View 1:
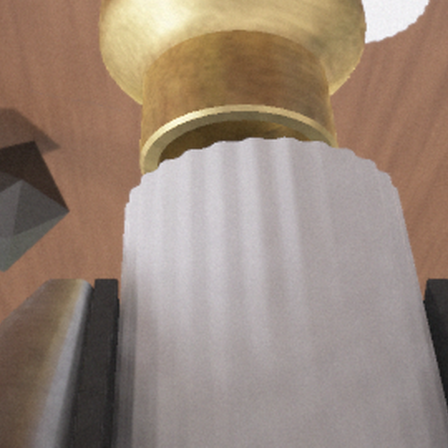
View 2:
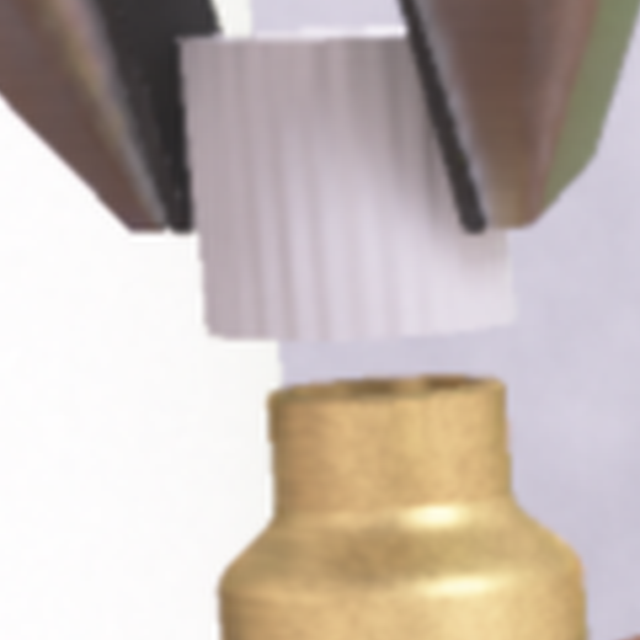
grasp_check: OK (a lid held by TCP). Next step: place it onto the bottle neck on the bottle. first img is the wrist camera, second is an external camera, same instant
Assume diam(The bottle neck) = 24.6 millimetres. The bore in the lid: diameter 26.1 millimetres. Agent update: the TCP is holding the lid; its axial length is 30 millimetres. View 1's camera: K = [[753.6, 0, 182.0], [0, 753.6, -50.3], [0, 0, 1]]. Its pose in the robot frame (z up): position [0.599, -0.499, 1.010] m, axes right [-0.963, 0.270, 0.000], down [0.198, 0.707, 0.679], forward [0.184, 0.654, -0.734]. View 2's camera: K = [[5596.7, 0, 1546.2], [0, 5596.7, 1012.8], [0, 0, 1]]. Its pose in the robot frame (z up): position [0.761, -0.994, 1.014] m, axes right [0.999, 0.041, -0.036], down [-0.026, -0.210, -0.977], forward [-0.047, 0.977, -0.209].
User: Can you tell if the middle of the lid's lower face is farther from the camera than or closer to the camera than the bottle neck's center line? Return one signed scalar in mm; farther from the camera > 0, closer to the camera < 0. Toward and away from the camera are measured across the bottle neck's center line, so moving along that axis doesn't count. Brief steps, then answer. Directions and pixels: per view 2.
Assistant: View 2: leading end at (360, 327), bottle neck at (384, 386)
View 1: leading end at (261, 213), bottle neck at (239, 167)
Let g be the gap along the axis, d the offset away from view 2's camera, and s the offset to the right in view 2
s ≈ -2.0 mm
In view 2 it looks 6.2 mm out along the axis: 1.0 g + 0.09 d = 6.2
In view 1 it looks 2.2 mm across the axis (right is positive): 0.43 d - 0.91 s = 2.2
Solving: g = 6.1 mm, d = 0.9 mm
Final answer: 0.9
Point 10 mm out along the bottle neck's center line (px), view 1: (244, 246)
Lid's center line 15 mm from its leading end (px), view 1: (272, 351)
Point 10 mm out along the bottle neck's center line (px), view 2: (377, 289)
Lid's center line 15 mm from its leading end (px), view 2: (349, 181)
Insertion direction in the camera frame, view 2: [0.04, 0.98, 0.21]
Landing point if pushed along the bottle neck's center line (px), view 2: (365, 386)
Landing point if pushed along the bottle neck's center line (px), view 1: (257, 166)
